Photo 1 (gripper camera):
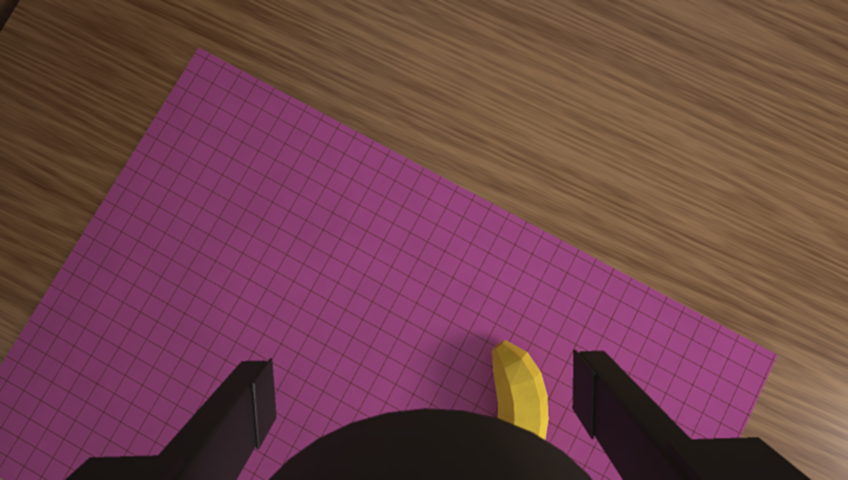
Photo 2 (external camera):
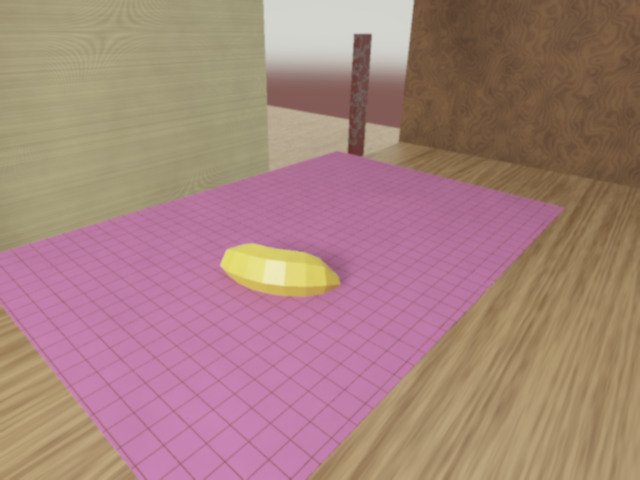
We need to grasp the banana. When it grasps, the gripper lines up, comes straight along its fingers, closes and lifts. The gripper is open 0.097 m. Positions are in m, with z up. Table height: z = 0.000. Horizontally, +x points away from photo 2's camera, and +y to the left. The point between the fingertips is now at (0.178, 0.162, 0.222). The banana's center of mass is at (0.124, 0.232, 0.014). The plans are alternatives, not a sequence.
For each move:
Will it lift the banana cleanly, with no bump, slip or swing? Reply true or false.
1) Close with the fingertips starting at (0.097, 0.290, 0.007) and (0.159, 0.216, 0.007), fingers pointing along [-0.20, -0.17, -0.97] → true
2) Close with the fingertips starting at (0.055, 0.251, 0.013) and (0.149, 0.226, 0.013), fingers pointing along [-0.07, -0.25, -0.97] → true
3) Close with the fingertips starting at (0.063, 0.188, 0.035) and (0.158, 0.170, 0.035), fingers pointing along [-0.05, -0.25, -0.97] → false
